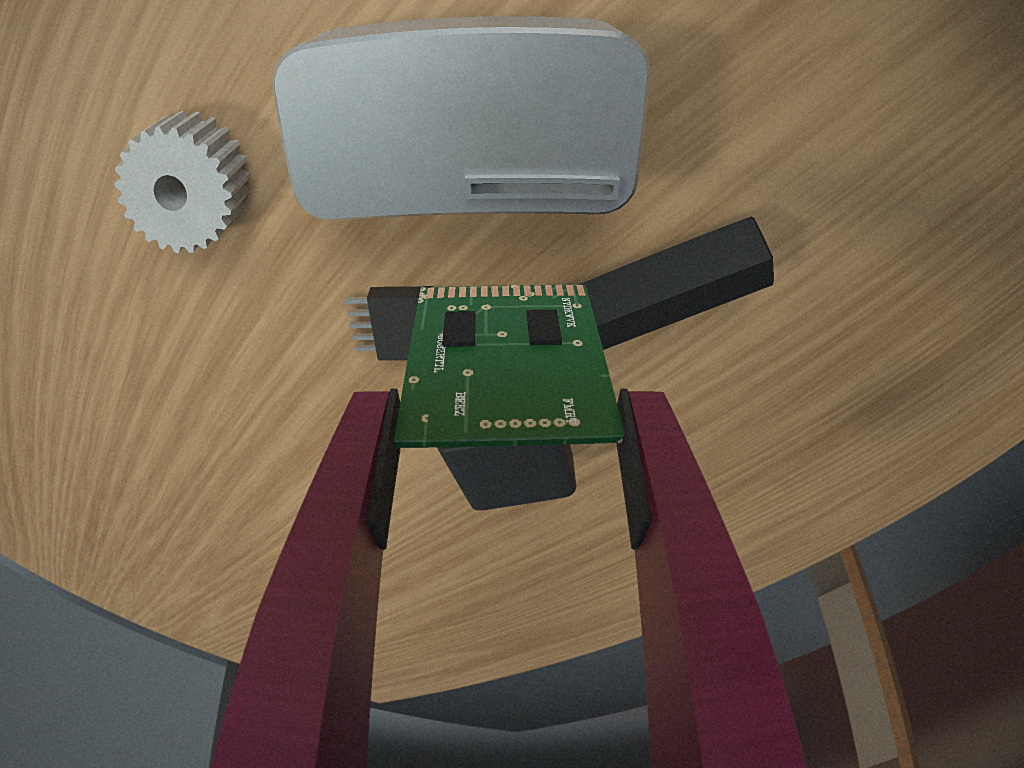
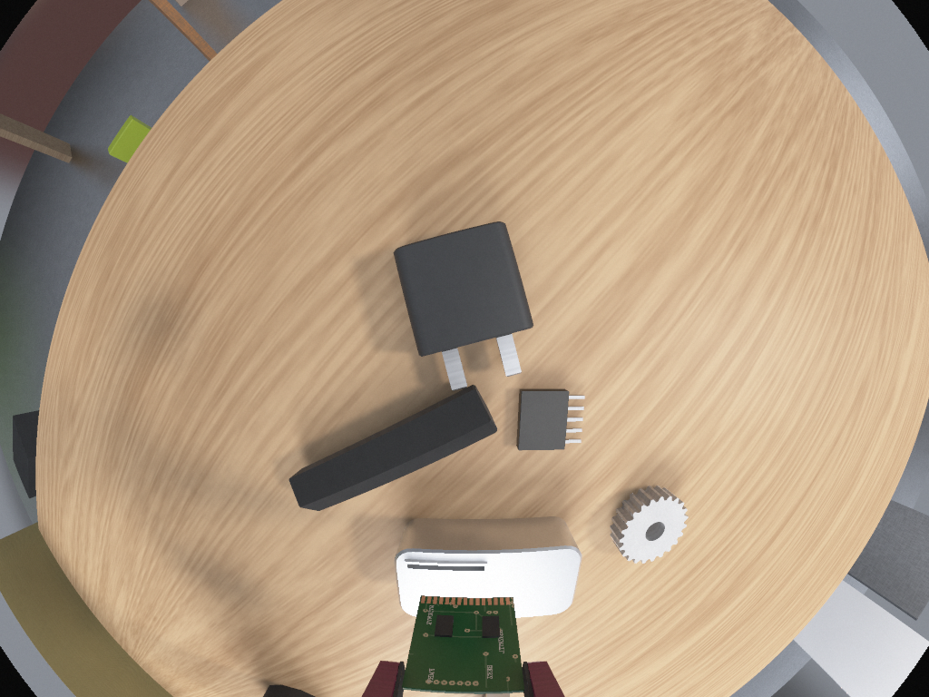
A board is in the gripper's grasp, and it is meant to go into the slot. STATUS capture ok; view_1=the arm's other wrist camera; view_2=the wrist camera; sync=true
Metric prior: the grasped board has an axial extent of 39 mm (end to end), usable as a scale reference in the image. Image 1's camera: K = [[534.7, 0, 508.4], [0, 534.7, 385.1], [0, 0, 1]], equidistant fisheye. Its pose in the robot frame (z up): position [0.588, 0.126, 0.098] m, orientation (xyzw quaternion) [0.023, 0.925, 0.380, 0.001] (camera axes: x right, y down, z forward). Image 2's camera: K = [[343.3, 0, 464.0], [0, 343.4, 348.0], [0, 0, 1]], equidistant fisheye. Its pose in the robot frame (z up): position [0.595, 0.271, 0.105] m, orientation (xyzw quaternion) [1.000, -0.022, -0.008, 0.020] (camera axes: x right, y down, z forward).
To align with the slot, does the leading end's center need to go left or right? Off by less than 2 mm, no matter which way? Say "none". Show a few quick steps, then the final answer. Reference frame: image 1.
Leading end at (503, 288), slot at (542, 188)
Gap along the axis ≈ 27.9 mm
Pushed straight in, it lands at (502, 221)
Its miss has a component of 43.0 px left
Scale that way ≈ 4.4 px/mm
Offset = 43.0 / 4.4 = 9.8 mm
Answer: right
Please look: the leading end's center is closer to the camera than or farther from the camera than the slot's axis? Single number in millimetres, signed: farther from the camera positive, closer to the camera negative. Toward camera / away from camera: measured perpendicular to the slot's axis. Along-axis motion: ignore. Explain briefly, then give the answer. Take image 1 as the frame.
Image 1: leading end at (503, 288), slot at (542, 188)
Image 2: leading end at (466, 598), slot at (445, 568)
Let g be the gap along the axis, d the offset away from image 1's camera, and s the offset to the right in image 1
s ≈ -9.8 mm
In image 1 it looks 17.4 mm out along the axis: 0.41 g + 0.91 d + 0.09 s = 17.4
In image 2 it looks 10.4 mm out along the axis: 0.63 g - 0.76 d + 0.15 s = 10.4
Solving: g = 27.9 mm, d = 7.5 mm
Answer: 7.5
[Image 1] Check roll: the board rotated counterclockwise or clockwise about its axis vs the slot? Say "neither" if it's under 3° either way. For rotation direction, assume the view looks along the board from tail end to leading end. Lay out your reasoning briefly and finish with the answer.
Across its leading end, its midline runs from (421, 290) to (584, 287)
Matched to the slot, that would run from (421, 290) to (584, 287)
So it's rolled about 0°
Answer: neither
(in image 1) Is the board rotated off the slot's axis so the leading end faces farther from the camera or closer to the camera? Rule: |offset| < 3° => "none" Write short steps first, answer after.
Leading end at (503, 288)
30 mm back along its center line: (507, 398)
If it were straight, that would be at (504, 404)
The difference has a component of 5.5 px closer to the camera
At about 4.73 px/mm, that's 5.5 / 4.73 = 1.2 mm
Its tail end leans asin(1.2 / 30) = 2° that way, so its leading end points farther from the camera
Answer: none
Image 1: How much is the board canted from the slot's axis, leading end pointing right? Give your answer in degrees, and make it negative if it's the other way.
-1
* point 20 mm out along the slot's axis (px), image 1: (549, 229)
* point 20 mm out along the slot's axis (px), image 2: (442, 599)
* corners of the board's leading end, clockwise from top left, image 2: (420, 594), (513, 596), (512, 599), (420, 597)
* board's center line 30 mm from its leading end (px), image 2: (463, 668)
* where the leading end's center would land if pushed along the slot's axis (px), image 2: (467, 553)
